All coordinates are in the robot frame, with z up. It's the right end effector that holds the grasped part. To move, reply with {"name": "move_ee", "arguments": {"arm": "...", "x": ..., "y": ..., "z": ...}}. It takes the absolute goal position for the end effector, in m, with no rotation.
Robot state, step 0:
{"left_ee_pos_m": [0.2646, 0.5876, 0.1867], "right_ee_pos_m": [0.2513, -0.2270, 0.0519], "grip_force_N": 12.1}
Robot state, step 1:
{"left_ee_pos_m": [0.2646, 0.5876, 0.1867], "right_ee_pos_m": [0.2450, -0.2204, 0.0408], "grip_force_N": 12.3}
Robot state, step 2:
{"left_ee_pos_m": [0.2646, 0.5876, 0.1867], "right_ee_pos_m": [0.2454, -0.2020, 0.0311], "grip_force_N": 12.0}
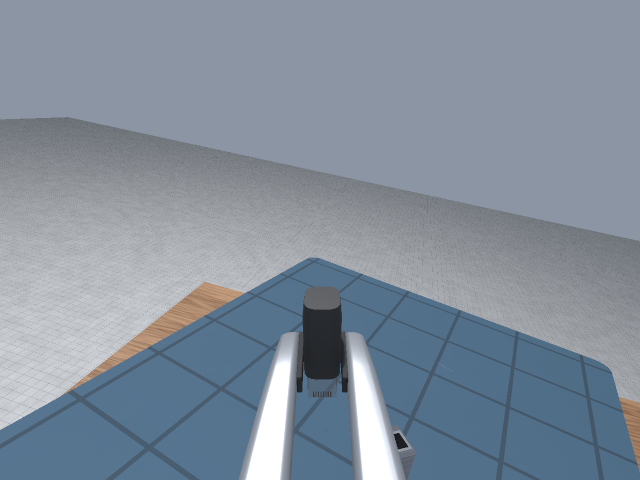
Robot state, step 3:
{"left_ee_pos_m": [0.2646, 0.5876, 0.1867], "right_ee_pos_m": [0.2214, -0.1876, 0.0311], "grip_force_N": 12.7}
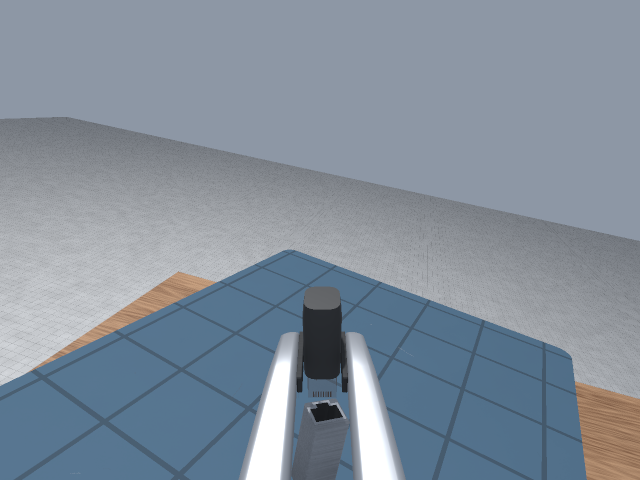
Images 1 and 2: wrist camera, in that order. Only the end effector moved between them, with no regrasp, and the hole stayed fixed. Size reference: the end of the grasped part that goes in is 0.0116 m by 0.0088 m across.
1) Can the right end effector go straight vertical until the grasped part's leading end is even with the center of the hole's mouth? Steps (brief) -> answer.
Now at [0.2214, -0.1876, 0.0311]
Move by [0.0000, 0.0000, -0.0084]
x: 0.2214 + 0.0000 = 0.2214
y: -0.1876 + 0.0000 = -0.1876
z: 0.0311 - 0.0084 = 0.0227
Final answer: {"name": "move_ee", "arguments": {"arm": "right", "x": 0.2214, "y": -0.1876, "z": 0.0227}}
